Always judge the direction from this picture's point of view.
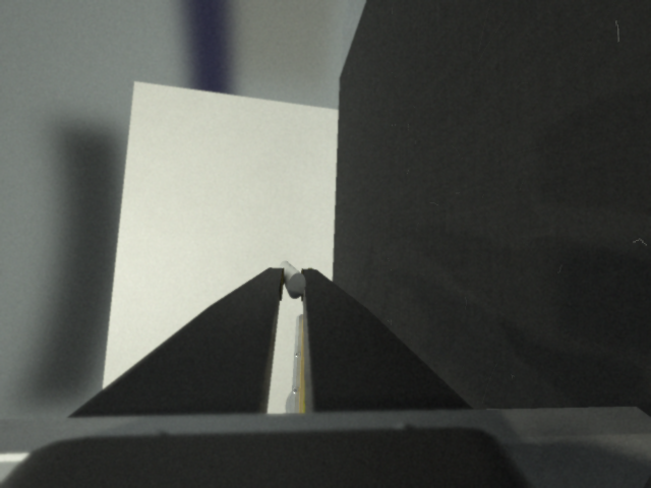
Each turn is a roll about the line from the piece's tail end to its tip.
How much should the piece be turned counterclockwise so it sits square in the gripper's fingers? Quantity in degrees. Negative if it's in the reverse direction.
10
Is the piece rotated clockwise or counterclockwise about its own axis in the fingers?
Clockwise
